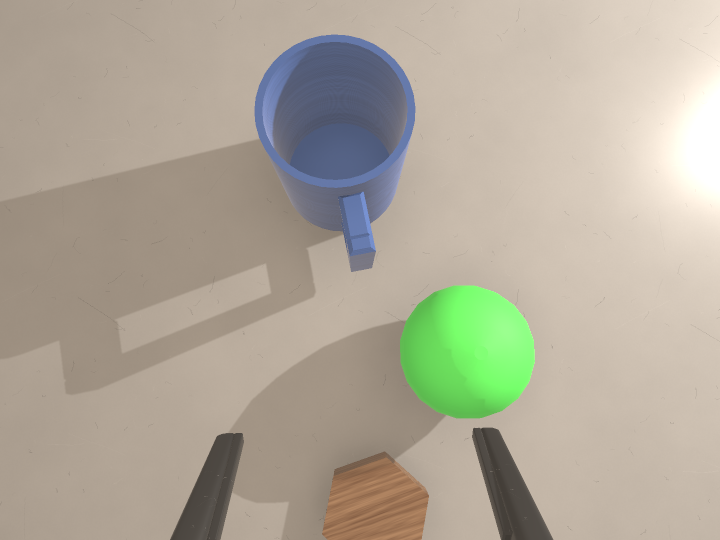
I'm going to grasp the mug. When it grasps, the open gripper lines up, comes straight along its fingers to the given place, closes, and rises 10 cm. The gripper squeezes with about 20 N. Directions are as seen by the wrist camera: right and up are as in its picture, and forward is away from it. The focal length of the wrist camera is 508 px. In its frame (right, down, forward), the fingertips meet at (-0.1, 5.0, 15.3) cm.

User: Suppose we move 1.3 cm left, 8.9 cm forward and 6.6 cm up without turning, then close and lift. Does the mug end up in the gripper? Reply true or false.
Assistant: true

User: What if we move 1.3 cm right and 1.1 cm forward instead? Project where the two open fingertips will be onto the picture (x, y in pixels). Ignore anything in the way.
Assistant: (293, 425) and (506, 420)

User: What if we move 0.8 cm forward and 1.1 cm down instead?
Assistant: (249, 462) and (466, 457)
